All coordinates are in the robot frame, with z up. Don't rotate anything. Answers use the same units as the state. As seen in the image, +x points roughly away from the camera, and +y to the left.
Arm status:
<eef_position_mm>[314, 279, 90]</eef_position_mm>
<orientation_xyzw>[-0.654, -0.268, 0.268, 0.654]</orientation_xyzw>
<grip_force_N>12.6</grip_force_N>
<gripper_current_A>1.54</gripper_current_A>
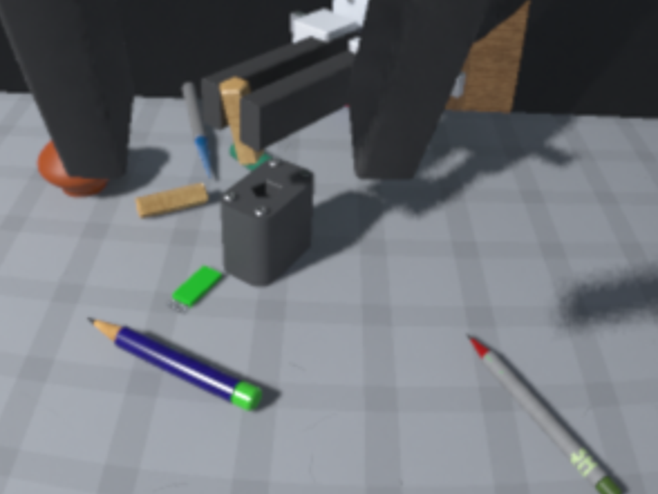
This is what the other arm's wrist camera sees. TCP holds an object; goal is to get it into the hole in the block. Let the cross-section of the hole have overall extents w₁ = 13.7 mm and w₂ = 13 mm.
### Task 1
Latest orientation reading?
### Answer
[-0.654, -0.268, 0.268, 0.654]
